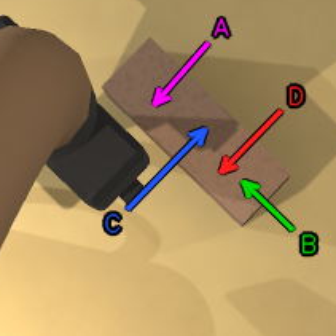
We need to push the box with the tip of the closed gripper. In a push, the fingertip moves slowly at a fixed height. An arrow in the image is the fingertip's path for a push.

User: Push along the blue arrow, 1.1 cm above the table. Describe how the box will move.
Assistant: It slides along with almost no turn.
